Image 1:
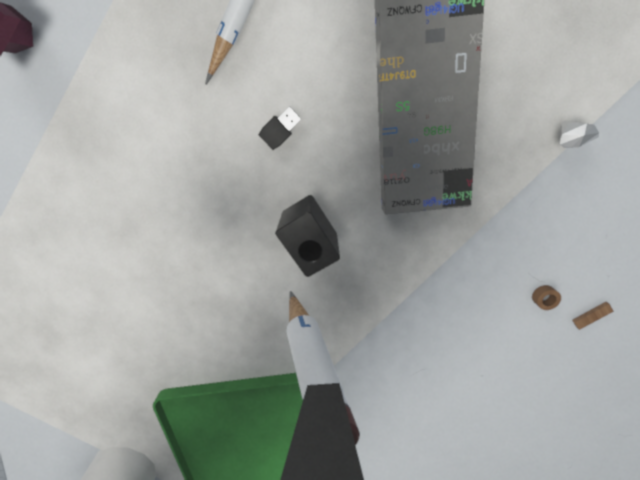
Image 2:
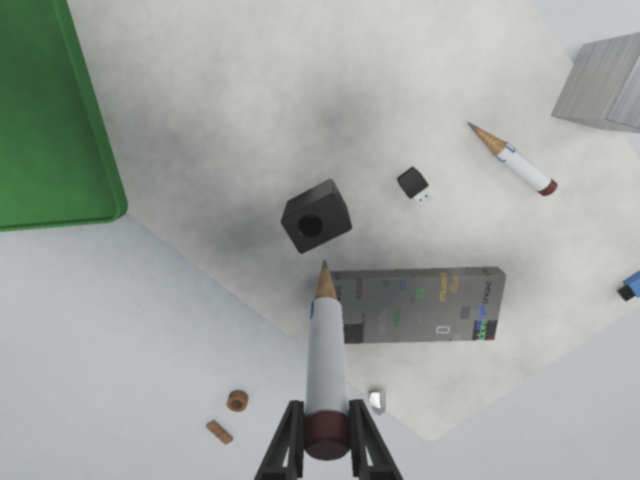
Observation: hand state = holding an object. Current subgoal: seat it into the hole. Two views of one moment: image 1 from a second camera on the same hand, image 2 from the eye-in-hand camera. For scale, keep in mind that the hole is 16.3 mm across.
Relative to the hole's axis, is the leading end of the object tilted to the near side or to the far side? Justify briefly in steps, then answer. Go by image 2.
Leading end at (324, 260)
50 mm back along its center line: (325, 343)
If it were straight, that would be at (326, 320)
The difference has a component of 25.9 px to the far side
At about 2.26 px/mm, that's 25.9 / 2.26 = 11.5 mm
Its tail end leans asin(11.5 / 50) = 13° that way, so its leading end points to the near side
Final answer: near side
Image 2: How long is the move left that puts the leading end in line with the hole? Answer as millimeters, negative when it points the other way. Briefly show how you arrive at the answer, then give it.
Leading end at (324, 260), hole at (310, 226)
Gap along the axis ≈ 71.4 mm
Pushed straight in, it lands at (323, 216)
Its miss has a component of 13.0 px right
Scale that way ≈ 1.45 px/mm
Offset = 13.0 / 1.45 = 9.0 mm
Final answer: 9.0
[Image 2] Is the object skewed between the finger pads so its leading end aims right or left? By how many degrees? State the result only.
right, 1°
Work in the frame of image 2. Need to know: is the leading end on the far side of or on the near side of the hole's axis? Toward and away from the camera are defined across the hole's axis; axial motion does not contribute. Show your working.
Image 2: leading end at (324, 260), hole at (310, 226)
Image 1: leading end at (290, 292), hole at (310, 251)
Let g be the gap along the axis, d the offset away from image 2's camera, and s the offset to the right in image 2
s ≈ 8.9 mm
In image 2 it looks 16.3 mm out along the axis: 0.34 g + 0.94 d - 0.05 s = 16.3
In image 1 it looks 21.4 mm out along the axis: 0.4 g - 0.1 d - 0.91 s = 21.4
Solving: g = 71.7 mm, d = -8.1 mm
Final answer: near side
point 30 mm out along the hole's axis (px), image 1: (309, 270)
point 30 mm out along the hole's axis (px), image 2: (308, 242)
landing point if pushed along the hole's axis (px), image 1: (298, 240)
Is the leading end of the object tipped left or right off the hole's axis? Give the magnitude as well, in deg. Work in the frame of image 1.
left, 13°
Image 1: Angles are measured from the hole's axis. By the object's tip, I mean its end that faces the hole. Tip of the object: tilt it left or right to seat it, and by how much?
Right by 13°
